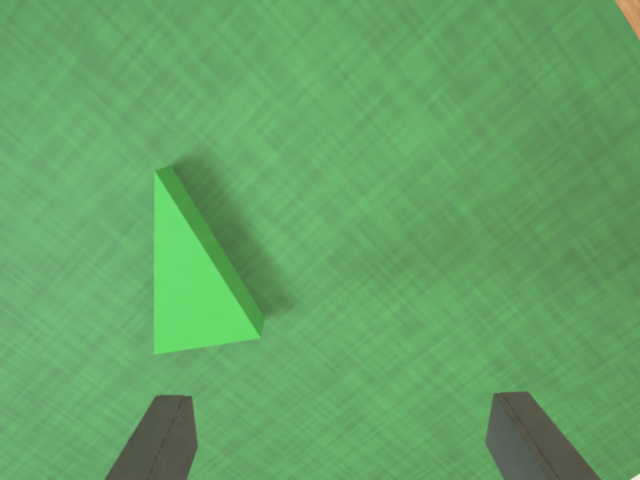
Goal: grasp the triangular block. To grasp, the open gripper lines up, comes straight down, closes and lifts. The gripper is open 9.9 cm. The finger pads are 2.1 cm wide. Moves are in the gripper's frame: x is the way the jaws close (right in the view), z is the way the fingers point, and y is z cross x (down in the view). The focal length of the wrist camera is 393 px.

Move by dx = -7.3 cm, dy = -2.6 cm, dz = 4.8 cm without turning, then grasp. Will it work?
No

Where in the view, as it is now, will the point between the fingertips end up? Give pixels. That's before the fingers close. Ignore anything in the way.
(166, 289)

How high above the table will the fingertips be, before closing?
2.5 cm
